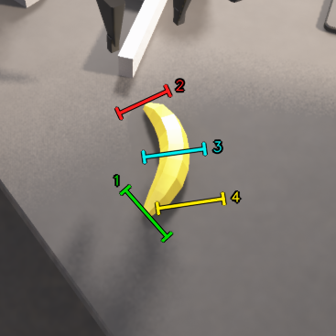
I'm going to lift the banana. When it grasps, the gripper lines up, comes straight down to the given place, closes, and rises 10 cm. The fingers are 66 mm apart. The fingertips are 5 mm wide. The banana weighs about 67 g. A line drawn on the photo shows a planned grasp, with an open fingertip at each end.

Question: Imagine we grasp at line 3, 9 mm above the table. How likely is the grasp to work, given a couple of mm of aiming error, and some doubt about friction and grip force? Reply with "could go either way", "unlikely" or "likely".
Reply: likely
